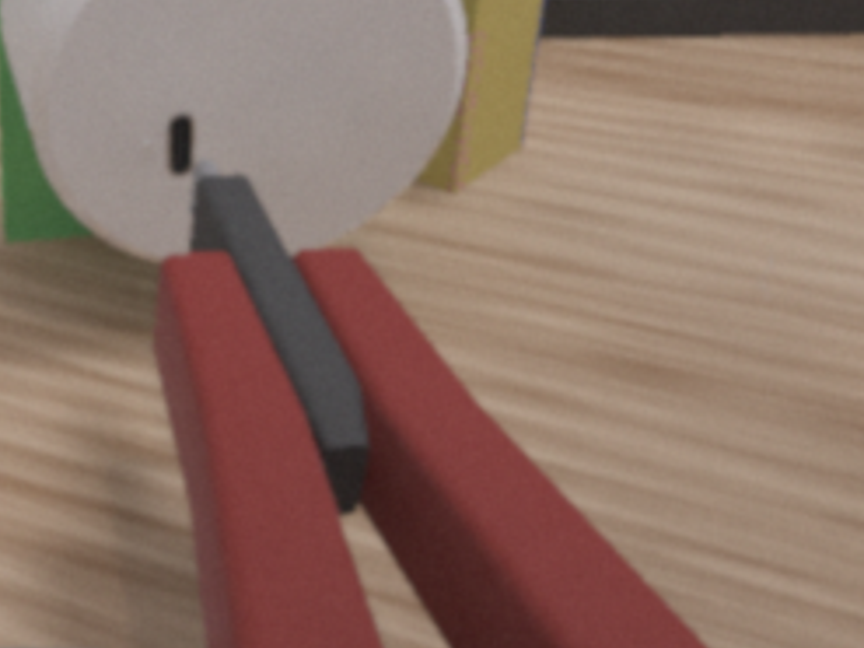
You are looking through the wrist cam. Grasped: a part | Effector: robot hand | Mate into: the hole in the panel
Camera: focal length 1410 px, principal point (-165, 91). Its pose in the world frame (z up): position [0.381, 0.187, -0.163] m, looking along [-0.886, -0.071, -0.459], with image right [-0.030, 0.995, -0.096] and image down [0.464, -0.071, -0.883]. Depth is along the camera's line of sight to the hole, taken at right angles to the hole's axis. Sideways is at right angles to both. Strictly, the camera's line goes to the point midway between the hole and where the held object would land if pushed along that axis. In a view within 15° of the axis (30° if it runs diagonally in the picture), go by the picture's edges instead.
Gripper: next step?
Turn the part 4 deg counterclockwise, as seen from its tail end. Then slide it straight in.
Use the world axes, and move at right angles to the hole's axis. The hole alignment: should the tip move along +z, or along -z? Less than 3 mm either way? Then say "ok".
ok
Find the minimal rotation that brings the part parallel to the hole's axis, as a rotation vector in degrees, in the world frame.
[0, -1, 0]
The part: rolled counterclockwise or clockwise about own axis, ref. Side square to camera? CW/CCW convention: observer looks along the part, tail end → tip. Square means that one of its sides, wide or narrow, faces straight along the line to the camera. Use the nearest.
Clockwise
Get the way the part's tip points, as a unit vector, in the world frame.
[-1.00, -0.05, 0.01]
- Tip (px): (201, 187)
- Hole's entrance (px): (180, 145)
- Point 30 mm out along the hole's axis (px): (249, 285)
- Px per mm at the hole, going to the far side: 6.8
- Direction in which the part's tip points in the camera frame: [-0.02, -0.47, 0.88]
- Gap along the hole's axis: 10.1 mm
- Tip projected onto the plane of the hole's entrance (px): (180, 145)
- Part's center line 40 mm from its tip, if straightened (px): (310, 410)
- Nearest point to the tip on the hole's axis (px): (201, 187)
